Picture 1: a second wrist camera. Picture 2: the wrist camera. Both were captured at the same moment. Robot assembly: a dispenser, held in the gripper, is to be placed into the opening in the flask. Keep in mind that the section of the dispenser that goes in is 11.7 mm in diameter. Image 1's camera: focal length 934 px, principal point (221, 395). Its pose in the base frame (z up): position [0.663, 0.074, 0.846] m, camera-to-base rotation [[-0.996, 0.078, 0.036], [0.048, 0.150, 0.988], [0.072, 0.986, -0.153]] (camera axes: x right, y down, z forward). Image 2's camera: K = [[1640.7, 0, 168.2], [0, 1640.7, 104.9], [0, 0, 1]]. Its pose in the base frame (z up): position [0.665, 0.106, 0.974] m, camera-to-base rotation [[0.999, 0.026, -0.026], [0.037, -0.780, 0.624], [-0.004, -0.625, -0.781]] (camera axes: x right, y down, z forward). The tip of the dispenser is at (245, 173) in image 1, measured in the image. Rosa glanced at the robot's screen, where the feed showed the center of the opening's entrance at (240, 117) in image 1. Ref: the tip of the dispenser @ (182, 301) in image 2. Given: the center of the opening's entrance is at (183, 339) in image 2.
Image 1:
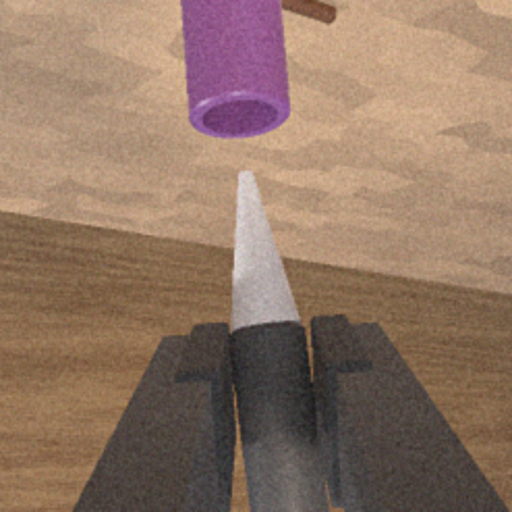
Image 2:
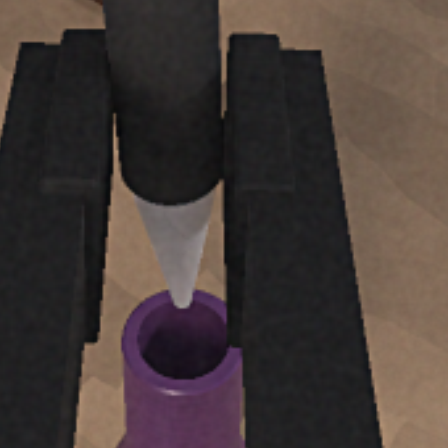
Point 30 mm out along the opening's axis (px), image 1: (253, 291)
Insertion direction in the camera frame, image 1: [-0.07, -0.99, 0.15]
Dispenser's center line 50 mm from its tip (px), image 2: (162, 26)
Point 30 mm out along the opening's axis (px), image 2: (184, 215)
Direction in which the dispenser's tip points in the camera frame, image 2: [0.05, 0.70, 0.71]
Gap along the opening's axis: 9.7 mm
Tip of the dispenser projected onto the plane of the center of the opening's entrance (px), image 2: (182, 338)
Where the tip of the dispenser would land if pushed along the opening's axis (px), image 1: (241, 117)

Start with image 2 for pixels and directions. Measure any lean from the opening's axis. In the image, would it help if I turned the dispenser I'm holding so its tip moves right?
No

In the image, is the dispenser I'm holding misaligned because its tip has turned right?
Yes

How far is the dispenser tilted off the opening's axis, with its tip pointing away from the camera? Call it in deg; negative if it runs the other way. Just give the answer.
-6.0

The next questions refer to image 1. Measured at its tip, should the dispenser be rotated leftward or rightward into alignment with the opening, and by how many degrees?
Rightward, 2.9°
